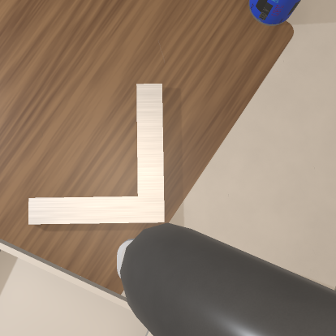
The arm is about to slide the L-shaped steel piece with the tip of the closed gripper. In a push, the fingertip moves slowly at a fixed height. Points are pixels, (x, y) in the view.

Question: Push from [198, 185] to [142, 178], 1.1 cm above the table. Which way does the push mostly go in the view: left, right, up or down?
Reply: left

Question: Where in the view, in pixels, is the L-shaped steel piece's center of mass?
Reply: [121, 177]

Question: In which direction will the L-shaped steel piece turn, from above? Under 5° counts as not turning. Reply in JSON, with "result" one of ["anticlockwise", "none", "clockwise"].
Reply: {"result": "none"}
